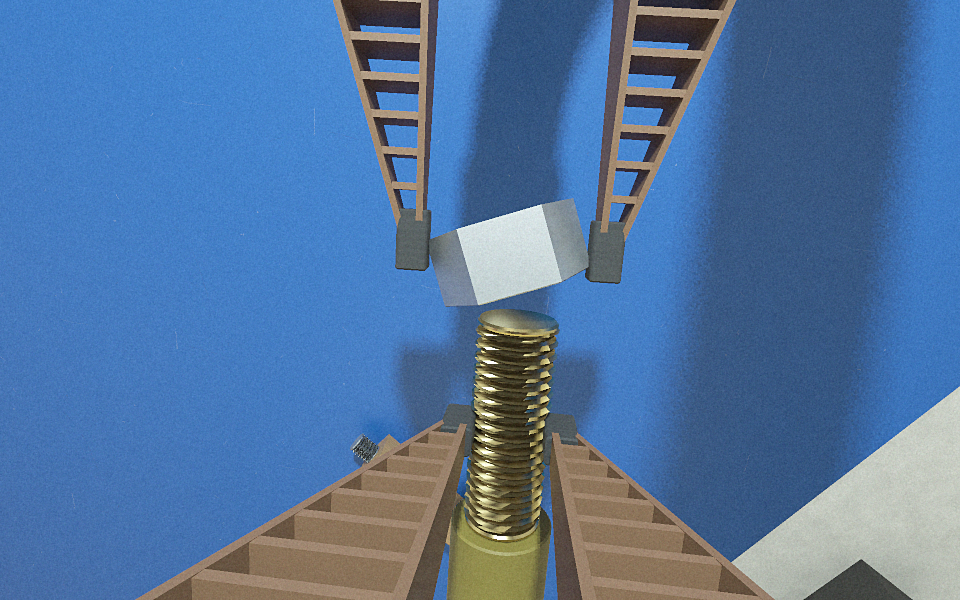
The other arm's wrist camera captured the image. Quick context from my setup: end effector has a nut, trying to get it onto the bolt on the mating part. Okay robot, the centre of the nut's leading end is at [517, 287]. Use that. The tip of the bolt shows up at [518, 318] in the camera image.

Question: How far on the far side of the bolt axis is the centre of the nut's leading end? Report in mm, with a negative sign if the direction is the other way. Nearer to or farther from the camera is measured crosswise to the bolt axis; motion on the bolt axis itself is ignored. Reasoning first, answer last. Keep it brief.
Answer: Leading end at [517, 287], bolt at [518, 318]
Gap along the axis ≈ 7.5 mm
Pushed straight on, it lands at [515, 311]
Its miss has a component of 6.4 px farther from the camera
Scale that way ≈ 0.85 px/mm
Offset = 6.4 / 0.85 = 7.5 mm
=> 7.5
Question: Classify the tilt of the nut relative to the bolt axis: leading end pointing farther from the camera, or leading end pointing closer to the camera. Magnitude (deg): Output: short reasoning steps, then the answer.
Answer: If it were straight, the nut would be seen about 79° from end-on
It's seen about 84° from end-on
Its tail end leans 84 - 79 = 5° farther from the camera, so its leading end points closer to the camera
=> 5° closer
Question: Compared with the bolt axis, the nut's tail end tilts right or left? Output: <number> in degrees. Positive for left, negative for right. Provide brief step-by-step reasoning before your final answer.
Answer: Leading end at [517, 287]
20 mm back along its center line: [499, 220]
If it were straight, that would be at [523, 218]
The difference has a component of 24.0 px left
At about 3.48 px/mm, that's 24.0 / 3.48 = 6.9 mm
Its tail end leans asin(6.9 / 20) = 20° that way, so its leading end points right
=> 20
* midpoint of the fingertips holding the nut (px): [506, 274]
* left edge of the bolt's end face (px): [480, 315]
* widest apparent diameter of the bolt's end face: 77 px
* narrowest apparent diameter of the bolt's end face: 20 px
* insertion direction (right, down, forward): [-0.06, 0.97, 0.22]
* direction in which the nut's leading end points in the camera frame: [0.27, 0.96, 0.10]
